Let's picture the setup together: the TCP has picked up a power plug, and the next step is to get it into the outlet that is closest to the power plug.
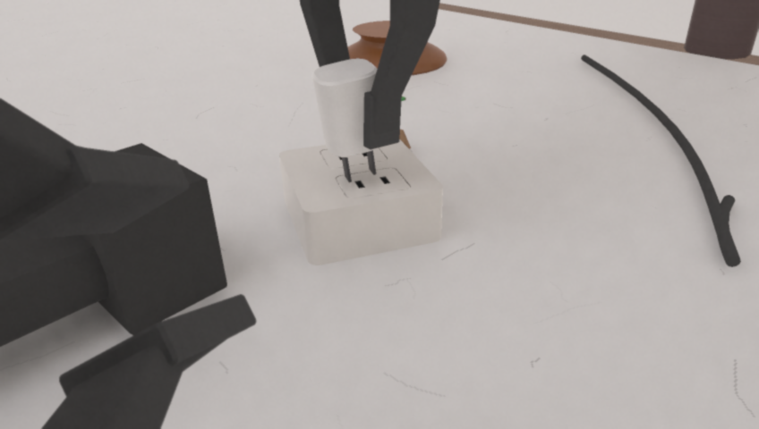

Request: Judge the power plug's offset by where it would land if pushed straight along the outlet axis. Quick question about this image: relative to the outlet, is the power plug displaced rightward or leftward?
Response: It's displaced leftward.
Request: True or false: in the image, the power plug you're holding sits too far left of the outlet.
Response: True
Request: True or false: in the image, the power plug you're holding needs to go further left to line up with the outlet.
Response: False
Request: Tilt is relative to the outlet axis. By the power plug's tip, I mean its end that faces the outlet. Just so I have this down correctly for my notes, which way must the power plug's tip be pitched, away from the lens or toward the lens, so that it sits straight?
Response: Toward
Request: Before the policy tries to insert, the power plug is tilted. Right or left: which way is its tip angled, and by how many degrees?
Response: Right, 6 degrees
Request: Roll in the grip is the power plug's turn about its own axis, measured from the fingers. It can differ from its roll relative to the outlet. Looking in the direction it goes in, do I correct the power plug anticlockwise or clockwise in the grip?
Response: anticlockwise
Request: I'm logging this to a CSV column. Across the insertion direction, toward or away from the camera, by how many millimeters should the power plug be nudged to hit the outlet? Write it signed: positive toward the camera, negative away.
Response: 4.9
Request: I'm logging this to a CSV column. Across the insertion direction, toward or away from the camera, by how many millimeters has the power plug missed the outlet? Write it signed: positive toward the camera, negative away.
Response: -4.9
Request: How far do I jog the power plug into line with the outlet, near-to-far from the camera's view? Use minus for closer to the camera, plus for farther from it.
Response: -4.9 mm
